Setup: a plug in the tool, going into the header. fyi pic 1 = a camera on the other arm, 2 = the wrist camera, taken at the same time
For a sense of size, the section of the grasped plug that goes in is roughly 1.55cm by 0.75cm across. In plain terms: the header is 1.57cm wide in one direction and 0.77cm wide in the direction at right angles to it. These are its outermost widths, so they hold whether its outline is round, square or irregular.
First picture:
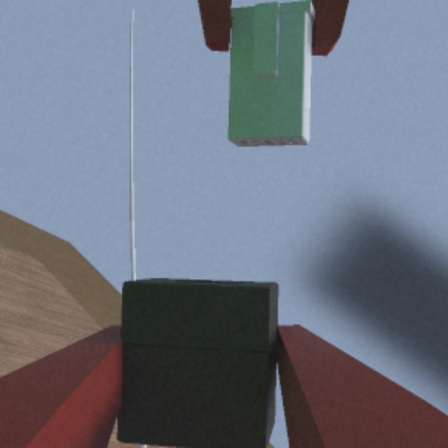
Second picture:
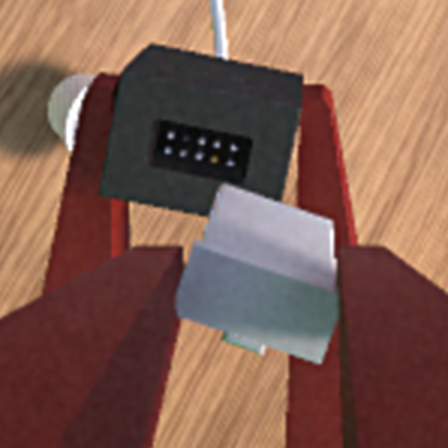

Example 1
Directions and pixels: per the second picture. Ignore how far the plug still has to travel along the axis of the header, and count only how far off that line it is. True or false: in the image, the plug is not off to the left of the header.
True
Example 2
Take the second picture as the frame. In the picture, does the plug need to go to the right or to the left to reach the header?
It needs to go to the left.
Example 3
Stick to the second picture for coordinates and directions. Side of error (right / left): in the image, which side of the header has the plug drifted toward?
Right
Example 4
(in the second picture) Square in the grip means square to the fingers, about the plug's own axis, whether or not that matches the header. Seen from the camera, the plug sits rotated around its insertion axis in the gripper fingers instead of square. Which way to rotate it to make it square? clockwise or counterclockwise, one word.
counterclockwise
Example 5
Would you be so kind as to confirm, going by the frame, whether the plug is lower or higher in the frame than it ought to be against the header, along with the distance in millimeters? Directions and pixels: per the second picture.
Lower, 3.2 mm
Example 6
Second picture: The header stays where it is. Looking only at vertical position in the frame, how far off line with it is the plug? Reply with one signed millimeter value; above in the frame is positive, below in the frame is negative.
-3.2 mm
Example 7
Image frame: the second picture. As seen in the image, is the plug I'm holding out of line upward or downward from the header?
downward
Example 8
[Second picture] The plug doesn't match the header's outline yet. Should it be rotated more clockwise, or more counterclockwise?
It should be rotated more counterclockwise.
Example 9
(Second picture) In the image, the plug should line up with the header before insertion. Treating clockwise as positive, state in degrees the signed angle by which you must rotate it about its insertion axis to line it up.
-8°
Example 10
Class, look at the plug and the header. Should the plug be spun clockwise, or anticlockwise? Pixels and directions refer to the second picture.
anticlockwise
